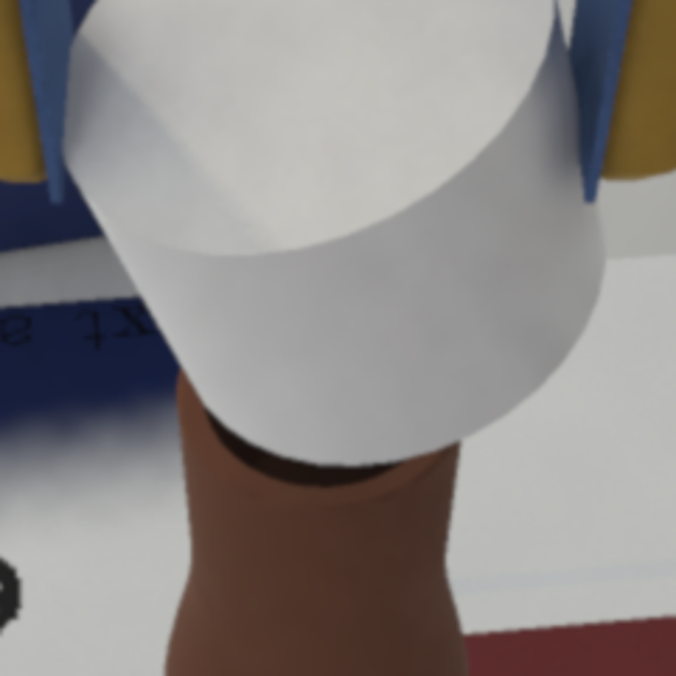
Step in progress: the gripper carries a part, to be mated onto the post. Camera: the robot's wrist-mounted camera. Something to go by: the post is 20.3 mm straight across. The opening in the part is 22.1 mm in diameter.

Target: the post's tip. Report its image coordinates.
(321, 388)
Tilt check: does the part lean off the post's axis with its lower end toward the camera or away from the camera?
away
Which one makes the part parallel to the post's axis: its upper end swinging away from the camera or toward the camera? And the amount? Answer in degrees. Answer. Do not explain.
away, 2°
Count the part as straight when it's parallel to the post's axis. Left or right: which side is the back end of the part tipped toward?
Left
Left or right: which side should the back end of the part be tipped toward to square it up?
Right
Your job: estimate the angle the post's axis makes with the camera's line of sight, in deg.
38°
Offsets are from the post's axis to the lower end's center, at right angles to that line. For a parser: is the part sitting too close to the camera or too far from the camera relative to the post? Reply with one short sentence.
It is too close to the camera.
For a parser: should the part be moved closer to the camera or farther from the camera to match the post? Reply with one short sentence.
It should be moved farther from the camera.
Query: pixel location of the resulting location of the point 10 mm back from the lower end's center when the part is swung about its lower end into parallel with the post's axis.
(394, 159)
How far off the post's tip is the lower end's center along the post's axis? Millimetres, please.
16 mm
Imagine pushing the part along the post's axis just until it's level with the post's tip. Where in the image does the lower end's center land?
(376, 439)
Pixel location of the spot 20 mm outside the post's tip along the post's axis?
(325, 180)
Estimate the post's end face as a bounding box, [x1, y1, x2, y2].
[182, 280, 460, 504]
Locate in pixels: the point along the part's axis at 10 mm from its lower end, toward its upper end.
(342, 167)
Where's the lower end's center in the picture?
(386, 281)
